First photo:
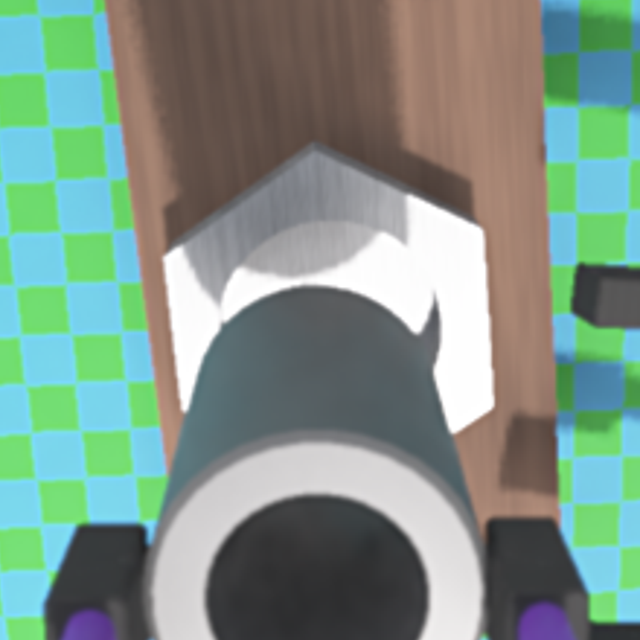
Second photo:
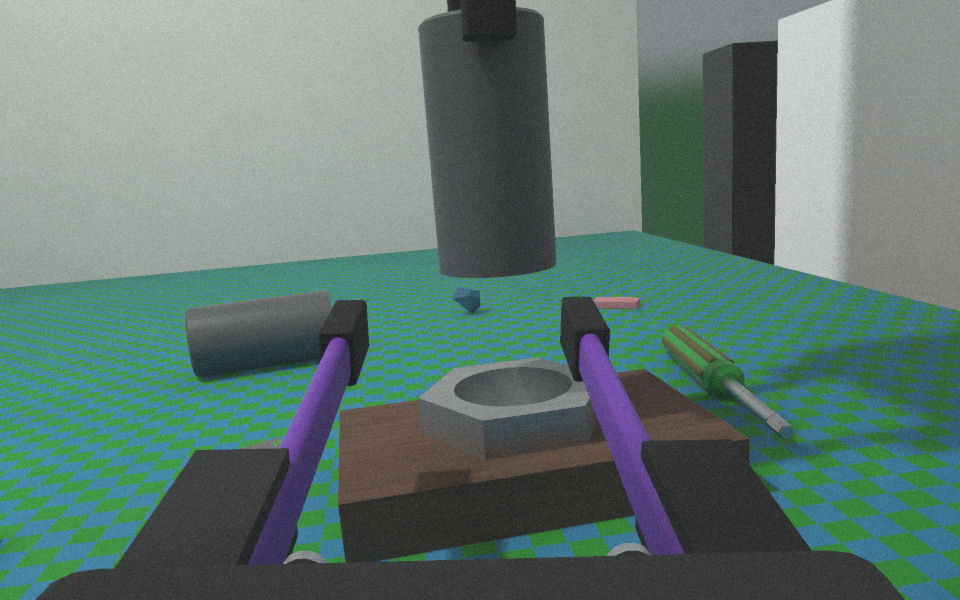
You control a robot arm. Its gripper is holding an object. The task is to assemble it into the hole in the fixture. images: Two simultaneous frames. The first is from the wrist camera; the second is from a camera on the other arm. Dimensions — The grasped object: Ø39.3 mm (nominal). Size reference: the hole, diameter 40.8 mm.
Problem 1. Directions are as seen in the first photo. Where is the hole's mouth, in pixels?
[331, 333]
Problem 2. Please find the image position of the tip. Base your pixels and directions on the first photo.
[316, 406]
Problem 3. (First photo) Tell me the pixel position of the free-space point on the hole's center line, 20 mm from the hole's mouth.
[332, 361]
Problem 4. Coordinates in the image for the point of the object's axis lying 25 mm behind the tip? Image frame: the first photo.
[316, 455]
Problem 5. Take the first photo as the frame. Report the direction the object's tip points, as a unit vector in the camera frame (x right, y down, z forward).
[-0.03, -0.36, 0.93]
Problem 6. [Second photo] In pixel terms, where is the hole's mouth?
[512, 385]
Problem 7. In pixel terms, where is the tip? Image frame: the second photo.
[498, 267]
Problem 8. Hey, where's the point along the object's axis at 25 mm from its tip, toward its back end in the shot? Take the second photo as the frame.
[492, 192]
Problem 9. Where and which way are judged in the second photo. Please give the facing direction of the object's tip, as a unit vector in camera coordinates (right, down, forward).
[0.07, 0.97, 0.21]
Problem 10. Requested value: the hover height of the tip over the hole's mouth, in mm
40.9
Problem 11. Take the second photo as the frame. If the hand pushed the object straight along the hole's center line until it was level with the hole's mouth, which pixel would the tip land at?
[506, 383]
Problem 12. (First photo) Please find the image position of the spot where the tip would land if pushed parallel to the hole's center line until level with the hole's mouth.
[315, 343]
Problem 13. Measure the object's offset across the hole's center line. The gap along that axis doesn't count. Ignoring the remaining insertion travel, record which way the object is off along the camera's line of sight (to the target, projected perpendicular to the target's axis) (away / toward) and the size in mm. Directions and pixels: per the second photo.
Away, 2.6 mm
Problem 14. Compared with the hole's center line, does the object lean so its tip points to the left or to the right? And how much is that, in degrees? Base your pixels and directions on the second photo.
0°
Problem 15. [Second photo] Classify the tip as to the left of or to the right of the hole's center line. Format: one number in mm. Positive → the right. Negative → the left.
-2.2
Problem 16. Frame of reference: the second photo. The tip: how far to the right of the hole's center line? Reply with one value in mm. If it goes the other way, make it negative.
-2.2
